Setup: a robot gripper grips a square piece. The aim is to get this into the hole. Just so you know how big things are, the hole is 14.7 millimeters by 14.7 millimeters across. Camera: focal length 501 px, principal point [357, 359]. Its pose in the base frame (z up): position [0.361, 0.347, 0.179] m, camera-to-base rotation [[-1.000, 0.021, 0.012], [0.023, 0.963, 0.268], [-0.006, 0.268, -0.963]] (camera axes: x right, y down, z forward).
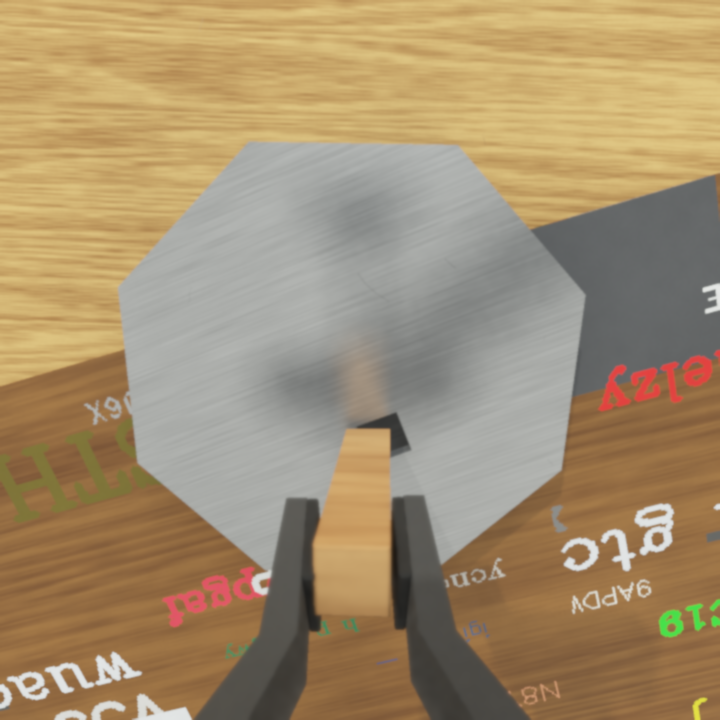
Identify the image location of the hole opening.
[383, 438]
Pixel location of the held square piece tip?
[368, 449]
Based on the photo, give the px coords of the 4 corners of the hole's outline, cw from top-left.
[354, 427], [396, 411], [411, 450], [370, 464]
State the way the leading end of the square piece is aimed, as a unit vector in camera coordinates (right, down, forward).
[0.06, -0.15, 0.99]
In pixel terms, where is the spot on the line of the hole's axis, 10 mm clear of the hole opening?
[384, 452]
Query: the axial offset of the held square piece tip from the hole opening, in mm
4
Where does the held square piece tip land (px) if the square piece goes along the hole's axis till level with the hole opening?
[368, 443]
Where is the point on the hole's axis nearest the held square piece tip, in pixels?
[383, 444]
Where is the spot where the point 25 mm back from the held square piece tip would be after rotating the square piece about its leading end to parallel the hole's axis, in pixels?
[369, 489]
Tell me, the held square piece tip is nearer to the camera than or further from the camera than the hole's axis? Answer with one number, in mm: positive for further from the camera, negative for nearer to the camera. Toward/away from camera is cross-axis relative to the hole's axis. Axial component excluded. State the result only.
+1
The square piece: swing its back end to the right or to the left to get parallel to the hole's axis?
right
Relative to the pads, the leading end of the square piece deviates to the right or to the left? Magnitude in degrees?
4 degrees right
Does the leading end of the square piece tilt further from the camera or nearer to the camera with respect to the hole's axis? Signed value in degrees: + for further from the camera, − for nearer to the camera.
+7
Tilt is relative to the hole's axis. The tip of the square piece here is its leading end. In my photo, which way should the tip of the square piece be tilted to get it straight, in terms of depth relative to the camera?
Toward the camera
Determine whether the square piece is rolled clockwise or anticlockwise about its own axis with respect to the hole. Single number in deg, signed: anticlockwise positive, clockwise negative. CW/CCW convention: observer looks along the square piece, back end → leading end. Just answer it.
-21
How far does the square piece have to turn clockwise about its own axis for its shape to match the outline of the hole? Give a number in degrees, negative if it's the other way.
-21
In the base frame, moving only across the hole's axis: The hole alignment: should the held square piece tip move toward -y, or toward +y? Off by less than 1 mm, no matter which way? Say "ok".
-y
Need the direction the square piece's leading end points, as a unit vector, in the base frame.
[-0.05, 0.12, -0.99]
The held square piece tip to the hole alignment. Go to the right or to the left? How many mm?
5 mm right
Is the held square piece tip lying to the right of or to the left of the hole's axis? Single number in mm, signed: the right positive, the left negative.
-5
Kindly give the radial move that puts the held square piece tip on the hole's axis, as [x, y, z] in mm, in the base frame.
[-5.0, -1.6, 0.0]
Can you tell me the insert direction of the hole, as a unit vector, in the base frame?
[0.00, 0.00, -1.00]
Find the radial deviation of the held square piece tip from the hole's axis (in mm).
5
